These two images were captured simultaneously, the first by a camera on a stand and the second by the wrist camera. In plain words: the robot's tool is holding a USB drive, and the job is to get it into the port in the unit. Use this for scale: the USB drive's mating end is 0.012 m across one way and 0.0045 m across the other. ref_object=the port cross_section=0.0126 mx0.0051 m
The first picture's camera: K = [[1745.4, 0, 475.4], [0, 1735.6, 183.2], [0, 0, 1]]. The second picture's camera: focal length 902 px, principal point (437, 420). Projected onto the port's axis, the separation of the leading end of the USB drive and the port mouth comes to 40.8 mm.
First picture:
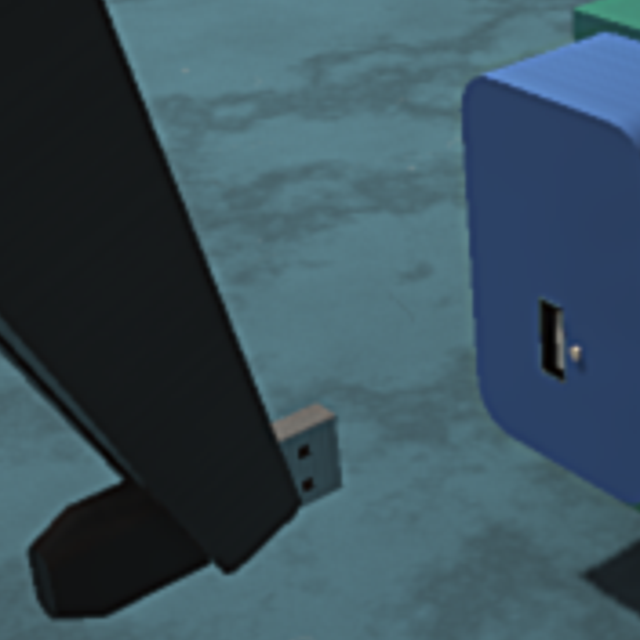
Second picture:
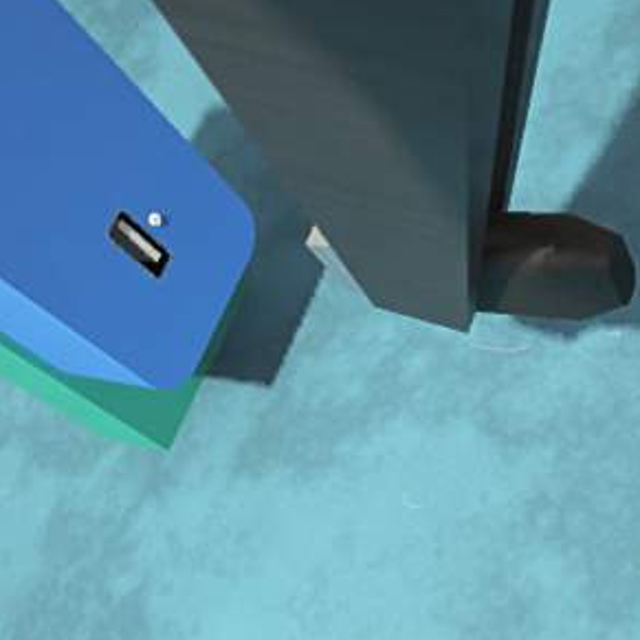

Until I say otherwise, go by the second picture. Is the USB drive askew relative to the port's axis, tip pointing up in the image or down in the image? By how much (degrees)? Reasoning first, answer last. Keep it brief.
Tip at (332, 256)
30 mm back along its center line: (519, 265)
If it were straight, that would be at (519, 266)
The difference has a component of 0.8 px up in the image
At about 8.06 px/mm, that's 0.8 / 8.06 = 0.1 mm
Its back end leans asin(0.1 / 30) = 0° that way
=> 0°

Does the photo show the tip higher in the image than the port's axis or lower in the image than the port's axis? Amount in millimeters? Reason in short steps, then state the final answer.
Tip at (332, 256), port at (140, 245)
Gap along the axis ≈ 40.8 mm
Pushed straight in, it lands at (140, 245)
Its miss has a component of 0.0 px down in the image
Scale that way ≈ 6.1 px/mm
Offset = 0.0 / 6.1 = 0.0 mm
=> 0.0 mm
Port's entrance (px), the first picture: (552, 340)
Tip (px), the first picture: (330, 445)
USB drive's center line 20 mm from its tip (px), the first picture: (206, 504)
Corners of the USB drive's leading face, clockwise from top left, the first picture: (317, 401), (336, 414), (344, 488), (325, 475)
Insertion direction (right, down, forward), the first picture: [0.77, -0.30, 0.57]
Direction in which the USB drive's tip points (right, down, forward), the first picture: [0.76, -0.30, 0.57]
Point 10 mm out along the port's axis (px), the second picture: (182, 248)
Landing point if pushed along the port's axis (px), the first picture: (552, 340)
